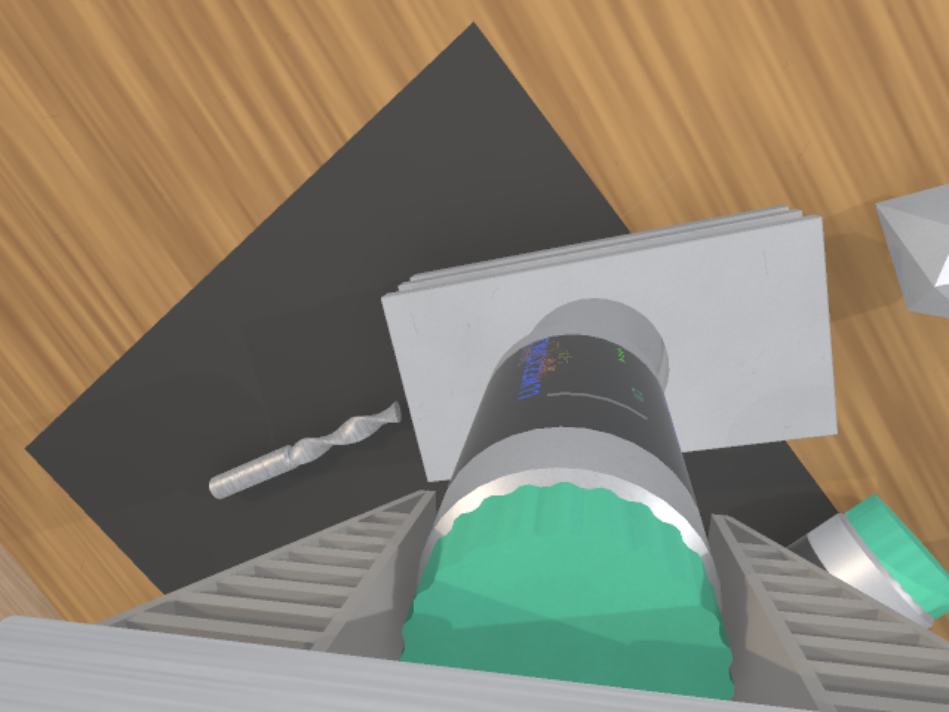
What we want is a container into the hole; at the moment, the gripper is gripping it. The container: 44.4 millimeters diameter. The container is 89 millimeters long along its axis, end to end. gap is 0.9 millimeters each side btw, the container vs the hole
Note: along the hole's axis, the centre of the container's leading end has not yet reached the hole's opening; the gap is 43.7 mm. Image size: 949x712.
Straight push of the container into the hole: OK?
Not yet. Shift the container 4.9 mm right and 4.7 mm to the far side. Then slide it straight in.

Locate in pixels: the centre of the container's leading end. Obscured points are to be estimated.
[573, 405]

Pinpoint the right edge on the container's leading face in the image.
[655, 411]

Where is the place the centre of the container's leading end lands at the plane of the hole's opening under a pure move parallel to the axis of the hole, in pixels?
[578, 354]
